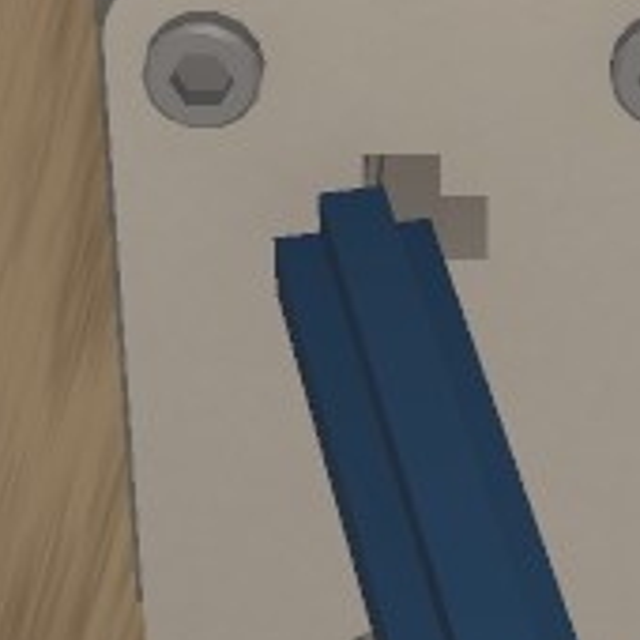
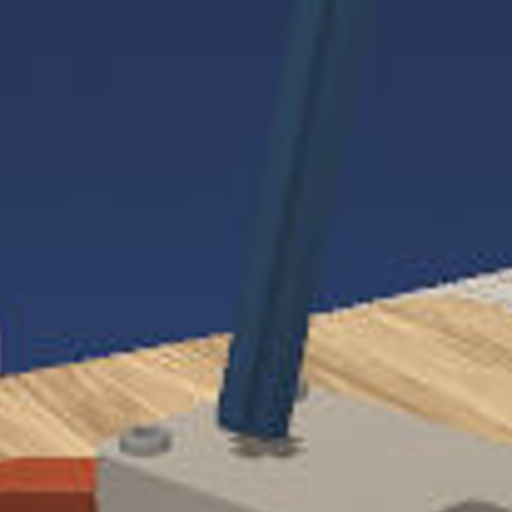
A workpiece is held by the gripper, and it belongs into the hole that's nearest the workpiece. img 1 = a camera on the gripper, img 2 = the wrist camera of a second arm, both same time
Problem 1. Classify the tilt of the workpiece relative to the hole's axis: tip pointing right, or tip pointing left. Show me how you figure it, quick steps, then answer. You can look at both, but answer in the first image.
Tip at [352, 251]
30 mm back along its center line: [458, 590]
If it were straight, that would be at [311, 571]
The difference has a component of 148.7 px right
At about 20.45 px/mm, that's 148.7 / 20.45 = 7.3 mm
Its tail end leans asin(7.3 / 30) = 14° that way, so its tip points left
Final answer: Left
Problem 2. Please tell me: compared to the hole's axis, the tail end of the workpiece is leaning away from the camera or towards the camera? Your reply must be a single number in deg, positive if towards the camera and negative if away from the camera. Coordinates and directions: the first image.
-2
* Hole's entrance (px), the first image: [403, 227]
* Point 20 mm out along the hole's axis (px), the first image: [382, 427]
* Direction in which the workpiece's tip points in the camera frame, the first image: [-0.24, -0.50, 0.84]
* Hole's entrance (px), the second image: [266, 445]
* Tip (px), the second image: [250, 430]
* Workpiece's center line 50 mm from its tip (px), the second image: [329, 33]
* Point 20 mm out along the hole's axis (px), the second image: [263, 292]
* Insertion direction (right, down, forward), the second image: [0.06, 0.97, 0.23]
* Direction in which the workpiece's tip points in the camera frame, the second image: [-0.17, 0.98, 0.13]
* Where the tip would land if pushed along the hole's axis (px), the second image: [250, 451]
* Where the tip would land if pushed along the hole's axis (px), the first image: [355, 226]
